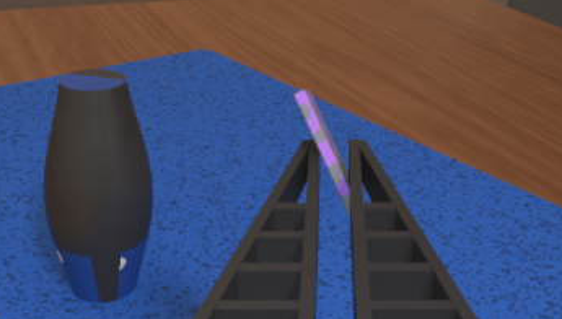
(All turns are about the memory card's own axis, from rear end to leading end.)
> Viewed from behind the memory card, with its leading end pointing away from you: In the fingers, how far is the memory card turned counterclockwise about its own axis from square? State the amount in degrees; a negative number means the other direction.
25
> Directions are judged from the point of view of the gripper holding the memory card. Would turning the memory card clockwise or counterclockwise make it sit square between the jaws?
Clockwise
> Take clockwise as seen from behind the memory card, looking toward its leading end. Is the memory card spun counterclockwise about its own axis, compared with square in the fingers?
Yes
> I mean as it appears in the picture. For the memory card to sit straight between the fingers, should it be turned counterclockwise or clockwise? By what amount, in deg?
Clockwise, 25°
